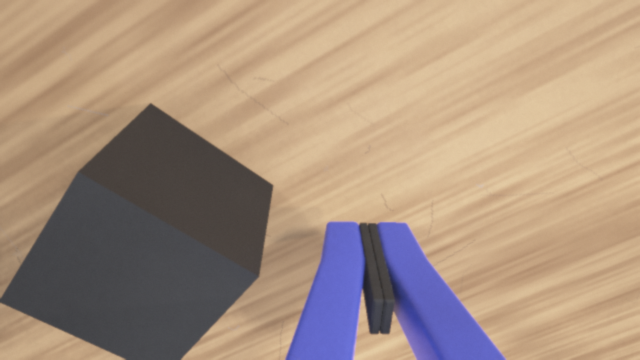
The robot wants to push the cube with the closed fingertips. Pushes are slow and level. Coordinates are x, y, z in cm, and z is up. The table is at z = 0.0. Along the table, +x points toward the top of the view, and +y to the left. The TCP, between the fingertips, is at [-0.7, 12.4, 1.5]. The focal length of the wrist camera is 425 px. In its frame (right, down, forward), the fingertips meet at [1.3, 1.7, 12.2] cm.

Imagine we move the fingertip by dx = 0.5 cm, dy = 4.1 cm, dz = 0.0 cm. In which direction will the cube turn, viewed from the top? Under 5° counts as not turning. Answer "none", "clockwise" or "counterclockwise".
counterclockwise

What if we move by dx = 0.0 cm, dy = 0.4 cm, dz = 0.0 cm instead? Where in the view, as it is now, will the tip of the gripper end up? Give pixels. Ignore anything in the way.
[352, 237]
